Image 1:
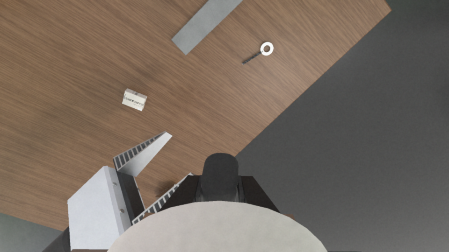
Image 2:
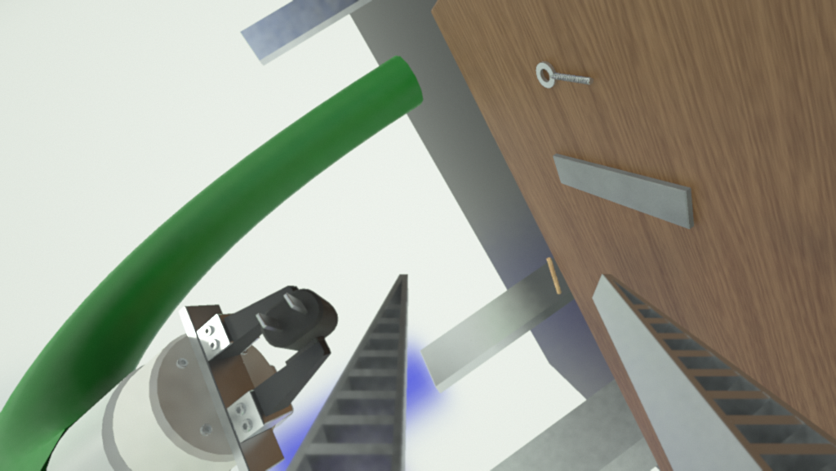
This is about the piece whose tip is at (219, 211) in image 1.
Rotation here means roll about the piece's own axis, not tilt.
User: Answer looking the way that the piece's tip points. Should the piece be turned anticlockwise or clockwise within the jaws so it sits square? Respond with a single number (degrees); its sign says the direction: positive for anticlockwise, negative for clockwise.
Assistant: +5
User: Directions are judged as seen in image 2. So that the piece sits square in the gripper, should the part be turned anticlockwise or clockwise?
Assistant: clockwise
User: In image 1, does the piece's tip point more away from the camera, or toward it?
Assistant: away
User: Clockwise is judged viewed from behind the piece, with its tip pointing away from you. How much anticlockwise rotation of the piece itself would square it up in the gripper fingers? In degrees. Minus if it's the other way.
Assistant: +5
